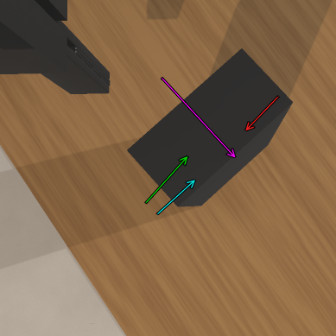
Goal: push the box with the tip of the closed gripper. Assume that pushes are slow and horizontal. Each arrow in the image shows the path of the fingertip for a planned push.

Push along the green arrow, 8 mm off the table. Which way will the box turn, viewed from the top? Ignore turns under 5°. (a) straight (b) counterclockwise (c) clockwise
c
